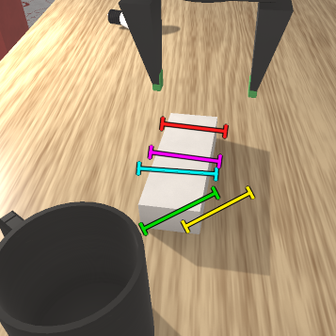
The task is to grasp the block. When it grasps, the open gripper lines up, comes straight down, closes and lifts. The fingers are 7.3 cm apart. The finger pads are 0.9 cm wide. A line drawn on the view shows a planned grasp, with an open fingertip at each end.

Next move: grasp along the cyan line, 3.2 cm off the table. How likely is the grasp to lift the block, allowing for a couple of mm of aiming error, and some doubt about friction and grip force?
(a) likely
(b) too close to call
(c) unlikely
c
